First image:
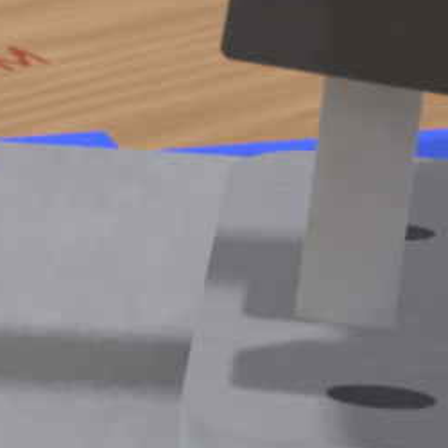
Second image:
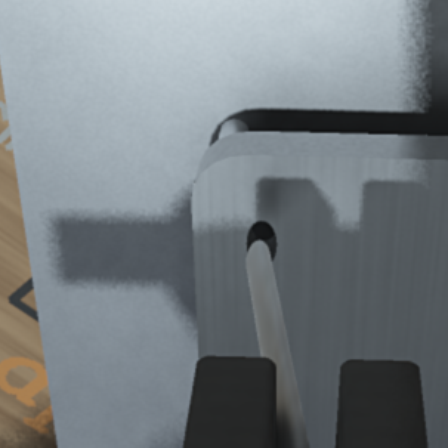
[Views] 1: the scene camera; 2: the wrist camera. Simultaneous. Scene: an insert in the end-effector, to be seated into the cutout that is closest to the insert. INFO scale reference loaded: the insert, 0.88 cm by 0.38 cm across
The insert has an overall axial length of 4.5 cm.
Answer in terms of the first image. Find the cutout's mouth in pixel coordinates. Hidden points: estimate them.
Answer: (381, 397)

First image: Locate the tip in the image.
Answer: (344, 320)

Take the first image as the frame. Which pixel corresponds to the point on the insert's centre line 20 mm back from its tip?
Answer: (371, 103)

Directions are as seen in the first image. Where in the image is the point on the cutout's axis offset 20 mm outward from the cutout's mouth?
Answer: (398, 194)

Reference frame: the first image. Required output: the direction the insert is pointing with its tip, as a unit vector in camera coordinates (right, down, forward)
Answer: [-0.08, 0.98, 0.18]

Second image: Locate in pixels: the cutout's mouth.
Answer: (261, 244)

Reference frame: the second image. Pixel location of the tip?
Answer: (258, 261)

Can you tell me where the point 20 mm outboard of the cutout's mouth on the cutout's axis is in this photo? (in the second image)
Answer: (249, 353)

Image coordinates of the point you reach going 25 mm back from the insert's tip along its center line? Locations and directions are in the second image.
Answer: (288, 423)

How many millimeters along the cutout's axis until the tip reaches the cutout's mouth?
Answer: 7 mm

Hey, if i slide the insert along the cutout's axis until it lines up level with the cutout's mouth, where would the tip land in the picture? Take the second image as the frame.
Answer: (262, 226)

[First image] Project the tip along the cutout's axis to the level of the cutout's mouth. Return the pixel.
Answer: (338, 393)

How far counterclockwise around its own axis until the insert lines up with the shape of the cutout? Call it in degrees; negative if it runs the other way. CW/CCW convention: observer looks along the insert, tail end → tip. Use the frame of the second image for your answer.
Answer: 0

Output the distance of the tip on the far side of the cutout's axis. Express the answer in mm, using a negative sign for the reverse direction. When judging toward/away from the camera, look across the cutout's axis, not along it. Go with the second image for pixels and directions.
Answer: -4

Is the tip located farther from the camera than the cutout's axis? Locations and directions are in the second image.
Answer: No

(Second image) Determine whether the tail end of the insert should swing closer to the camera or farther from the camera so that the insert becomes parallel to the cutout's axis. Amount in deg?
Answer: Closer, 1°

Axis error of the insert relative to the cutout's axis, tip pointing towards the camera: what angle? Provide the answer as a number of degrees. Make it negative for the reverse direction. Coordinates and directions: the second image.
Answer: 1

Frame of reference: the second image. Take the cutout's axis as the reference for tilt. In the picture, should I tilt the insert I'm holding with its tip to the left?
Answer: No

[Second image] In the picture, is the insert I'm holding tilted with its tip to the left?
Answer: Yes

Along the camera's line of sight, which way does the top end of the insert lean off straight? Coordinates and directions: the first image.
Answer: Away from the camera

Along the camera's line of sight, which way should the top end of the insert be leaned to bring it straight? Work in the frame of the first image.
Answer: Toward the camera
